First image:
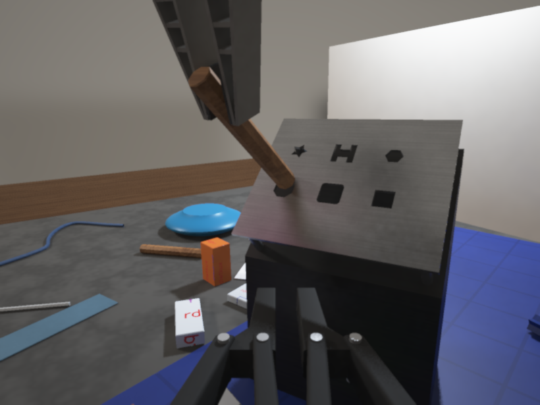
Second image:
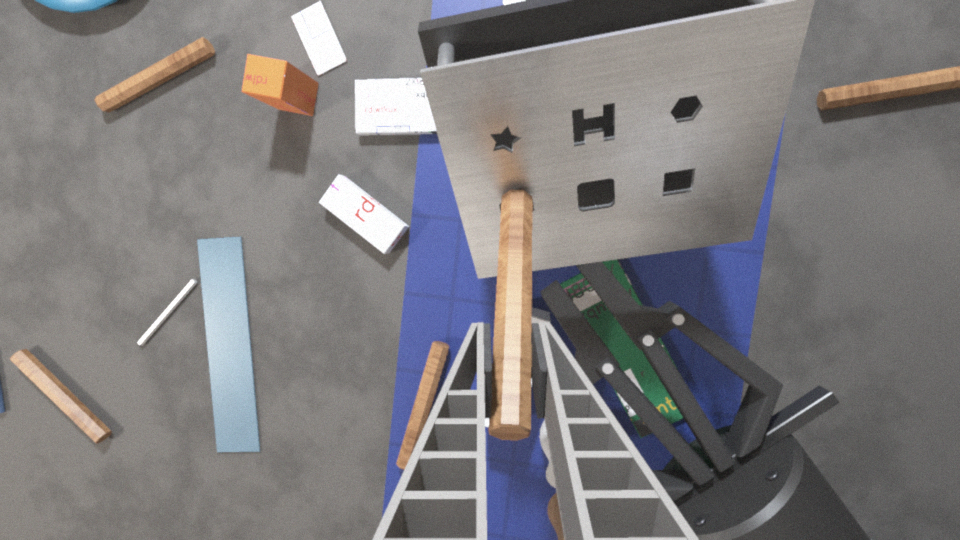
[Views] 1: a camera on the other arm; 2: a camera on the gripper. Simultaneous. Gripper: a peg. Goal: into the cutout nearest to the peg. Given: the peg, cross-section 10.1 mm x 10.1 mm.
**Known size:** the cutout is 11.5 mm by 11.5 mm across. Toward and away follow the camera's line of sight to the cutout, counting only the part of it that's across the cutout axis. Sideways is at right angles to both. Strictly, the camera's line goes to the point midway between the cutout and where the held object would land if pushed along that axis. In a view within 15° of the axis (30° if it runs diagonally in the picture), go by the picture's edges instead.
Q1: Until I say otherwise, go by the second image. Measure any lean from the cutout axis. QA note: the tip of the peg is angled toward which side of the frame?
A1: Right
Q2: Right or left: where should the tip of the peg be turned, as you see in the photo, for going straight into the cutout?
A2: left
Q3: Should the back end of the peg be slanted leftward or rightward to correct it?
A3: It should be slanted rightward.
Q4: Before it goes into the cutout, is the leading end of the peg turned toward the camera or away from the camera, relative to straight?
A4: toward
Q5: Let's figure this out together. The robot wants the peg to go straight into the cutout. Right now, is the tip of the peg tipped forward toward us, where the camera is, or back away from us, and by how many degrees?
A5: Forward toward us, 6 degrees.
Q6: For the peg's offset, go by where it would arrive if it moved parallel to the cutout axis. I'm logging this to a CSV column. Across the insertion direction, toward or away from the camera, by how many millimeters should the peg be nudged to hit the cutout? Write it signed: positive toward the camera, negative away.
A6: -4.2
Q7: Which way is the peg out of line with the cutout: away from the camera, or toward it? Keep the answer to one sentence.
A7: It is out of line toward the camera.
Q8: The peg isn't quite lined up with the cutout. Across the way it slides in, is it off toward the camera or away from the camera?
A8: toward
